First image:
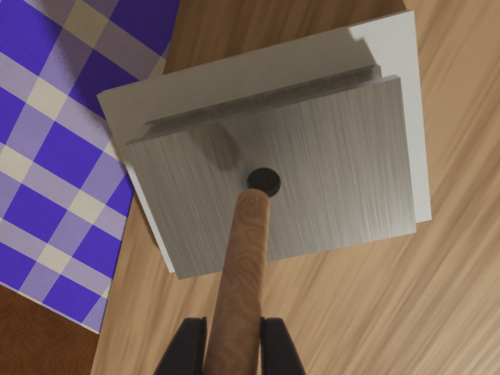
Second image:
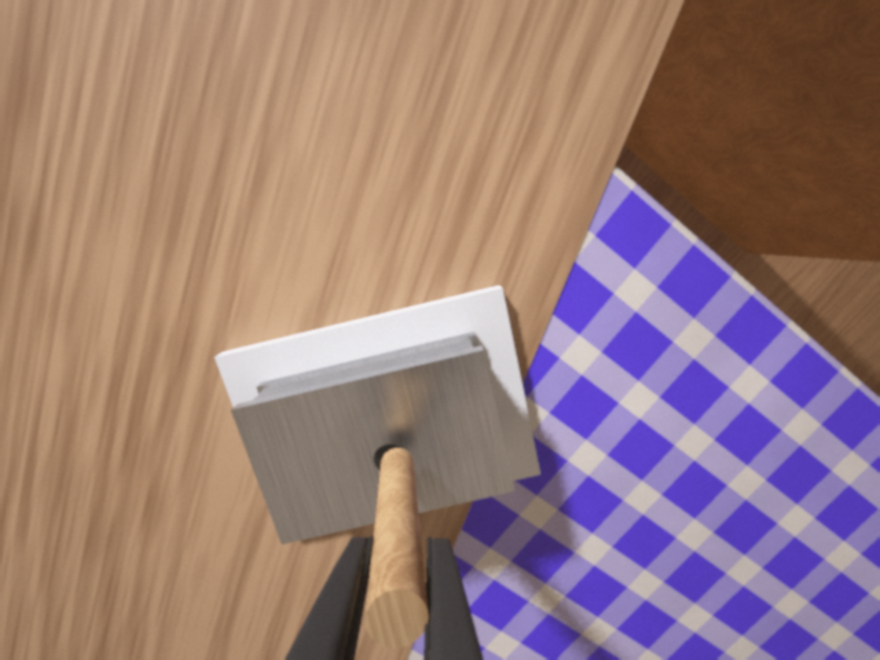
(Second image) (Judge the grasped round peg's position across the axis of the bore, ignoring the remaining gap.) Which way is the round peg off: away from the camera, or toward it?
toward
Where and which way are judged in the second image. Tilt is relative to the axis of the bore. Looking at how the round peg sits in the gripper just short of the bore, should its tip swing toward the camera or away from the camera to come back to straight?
Its tip should swing 8.6° toward the camera.
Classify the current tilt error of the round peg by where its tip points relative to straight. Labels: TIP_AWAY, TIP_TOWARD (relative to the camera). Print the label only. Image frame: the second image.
TIP_AWAY
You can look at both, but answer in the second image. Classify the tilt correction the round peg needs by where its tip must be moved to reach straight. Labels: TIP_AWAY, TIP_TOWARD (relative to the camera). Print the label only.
TIP_TOWARD
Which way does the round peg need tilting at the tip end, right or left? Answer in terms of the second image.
Right
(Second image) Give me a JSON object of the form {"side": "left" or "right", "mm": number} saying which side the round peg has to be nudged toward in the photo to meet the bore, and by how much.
{"side": "left", "mm": 4}
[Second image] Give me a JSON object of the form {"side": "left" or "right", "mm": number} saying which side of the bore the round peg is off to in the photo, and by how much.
{"side": "right", "mm": 4}
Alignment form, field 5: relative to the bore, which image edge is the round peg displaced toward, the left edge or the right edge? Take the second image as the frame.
Right edge
